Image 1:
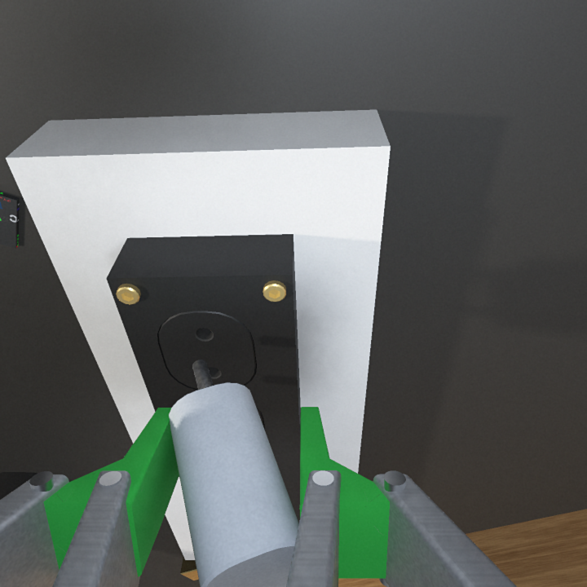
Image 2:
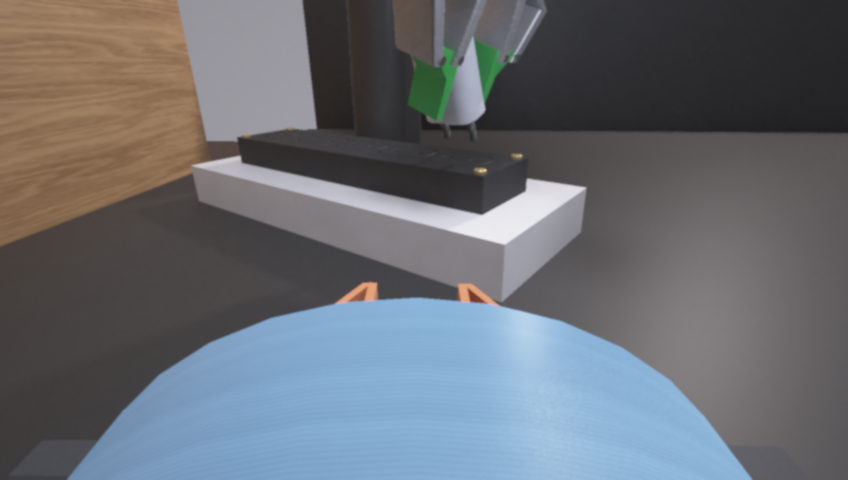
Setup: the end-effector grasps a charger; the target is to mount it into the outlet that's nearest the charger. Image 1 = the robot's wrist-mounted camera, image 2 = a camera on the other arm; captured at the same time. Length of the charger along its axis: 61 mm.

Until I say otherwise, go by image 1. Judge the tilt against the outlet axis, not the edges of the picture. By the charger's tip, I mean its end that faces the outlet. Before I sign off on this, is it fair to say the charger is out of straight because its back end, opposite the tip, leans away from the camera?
No
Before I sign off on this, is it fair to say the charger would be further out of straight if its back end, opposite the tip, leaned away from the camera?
No
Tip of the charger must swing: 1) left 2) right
2
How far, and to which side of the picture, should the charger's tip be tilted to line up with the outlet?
20° to the right
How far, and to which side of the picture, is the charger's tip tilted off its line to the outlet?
20° to the left
